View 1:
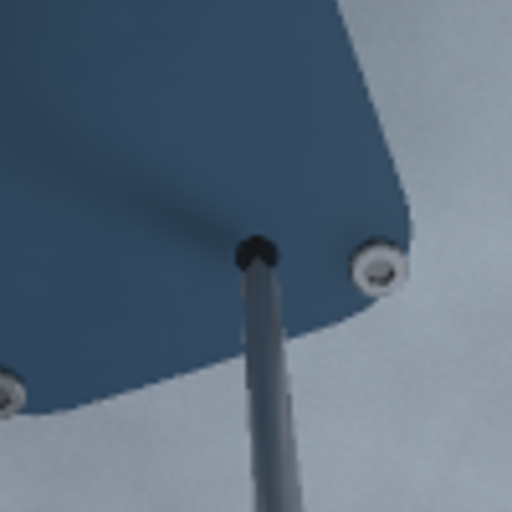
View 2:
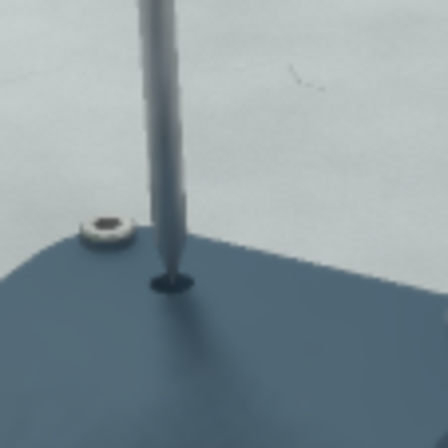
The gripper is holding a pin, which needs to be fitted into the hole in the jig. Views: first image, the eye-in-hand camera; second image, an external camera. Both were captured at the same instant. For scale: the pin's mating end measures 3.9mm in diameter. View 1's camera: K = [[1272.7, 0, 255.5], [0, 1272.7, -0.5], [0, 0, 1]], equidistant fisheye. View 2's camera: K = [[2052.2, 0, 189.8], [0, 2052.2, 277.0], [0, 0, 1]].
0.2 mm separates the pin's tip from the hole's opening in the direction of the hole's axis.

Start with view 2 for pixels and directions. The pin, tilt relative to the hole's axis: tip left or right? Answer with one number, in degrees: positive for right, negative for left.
0
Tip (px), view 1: [257, 258]
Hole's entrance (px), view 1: [256, 256]
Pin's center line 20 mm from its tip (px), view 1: [264, 345]
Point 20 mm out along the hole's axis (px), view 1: [265, 344]
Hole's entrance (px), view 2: [171, 283]
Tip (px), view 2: [172, 281]
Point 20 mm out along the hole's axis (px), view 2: [162, 117]
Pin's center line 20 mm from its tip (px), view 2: [162, 116]
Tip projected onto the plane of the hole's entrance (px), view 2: [172, 282]
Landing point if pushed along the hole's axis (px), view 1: [257, 258]

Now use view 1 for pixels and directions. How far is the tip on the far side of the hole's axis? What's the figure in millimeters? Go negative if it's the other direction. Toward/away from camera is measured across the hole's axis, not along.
0.2
